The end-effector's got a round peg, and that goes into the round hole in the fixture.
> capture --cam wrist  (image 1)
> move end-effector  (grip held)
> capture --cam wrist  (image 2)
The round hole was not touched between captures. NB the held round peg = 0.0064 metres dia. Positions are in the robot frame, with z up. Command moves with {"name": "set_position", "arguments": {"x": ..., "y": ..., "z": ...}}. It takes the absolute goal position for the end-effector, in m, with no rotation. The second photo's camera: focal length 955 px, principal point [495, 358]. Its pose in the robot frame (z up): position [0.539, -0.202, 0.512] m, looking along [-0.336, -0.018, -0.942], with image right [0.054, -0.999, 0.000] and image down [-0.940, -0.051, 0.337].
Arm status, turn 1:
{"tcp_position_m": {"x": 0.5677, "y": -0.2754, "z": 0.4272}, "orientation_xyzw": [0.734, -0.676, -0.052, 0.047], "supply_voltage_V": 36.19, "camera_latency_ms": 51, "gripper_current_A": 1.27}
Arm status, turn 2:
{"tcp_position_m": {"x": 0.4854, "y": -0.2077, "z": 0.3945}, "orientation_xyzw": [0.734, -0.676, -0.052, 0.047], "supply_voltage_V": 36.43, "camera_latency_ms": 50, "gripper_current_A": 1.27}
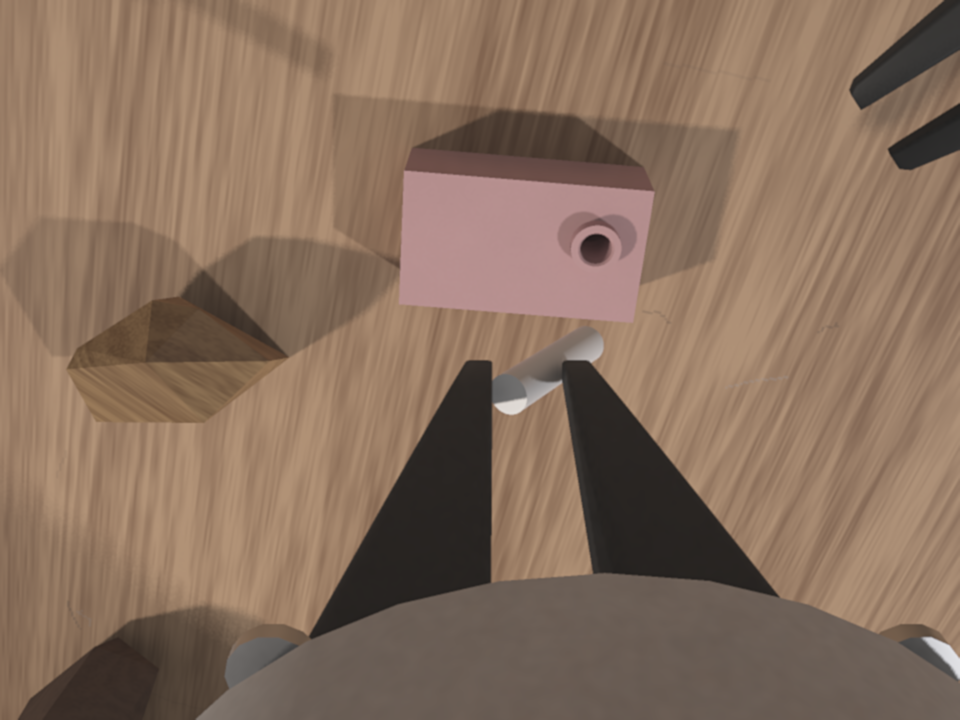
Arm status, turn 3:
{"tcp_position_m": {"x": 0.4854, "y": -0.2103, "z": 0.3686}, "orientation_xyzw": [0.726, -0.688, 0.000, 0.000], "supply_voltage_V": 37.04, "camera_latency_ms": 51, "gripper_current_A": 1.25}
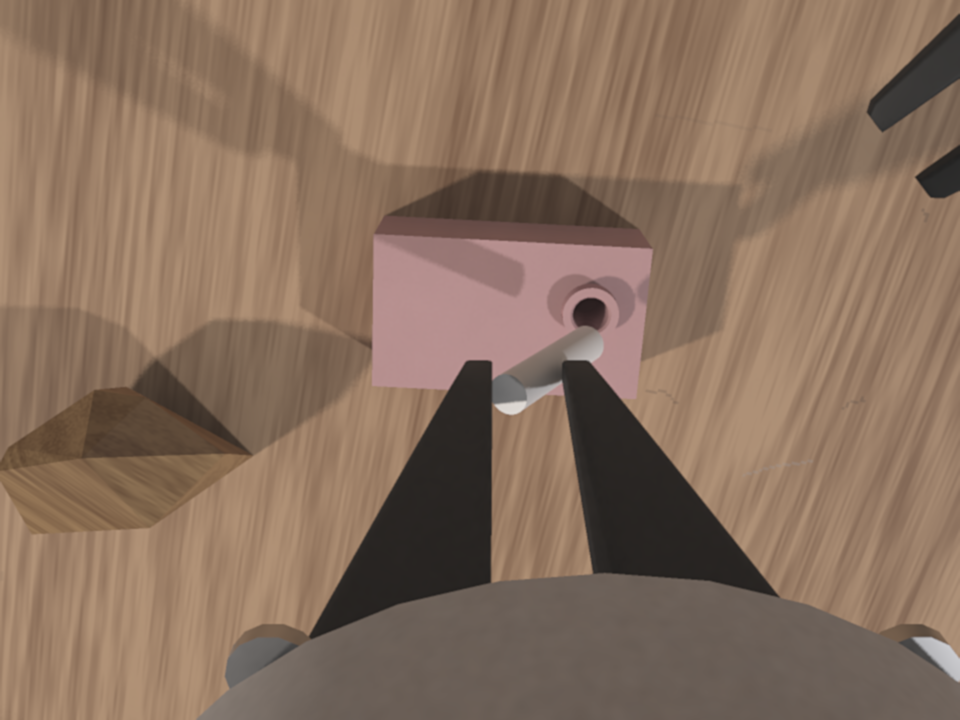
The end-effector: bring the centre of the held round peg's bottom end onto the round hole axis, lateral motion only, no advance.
{"name": "set_position", "arguments": {"x": 0.4877, "y": -0.2117, "z": 0.3686}}
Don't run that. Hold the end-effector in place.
{"name": "set_position", "arguments": {"x": 0.4854, "y": -0.2103, "z": 0.3686}}
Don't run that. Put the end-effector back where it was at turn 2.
{"name": "set_position", "arguments": {"x": 0.4854, "y": -0.2077, "z": 0.3945}}
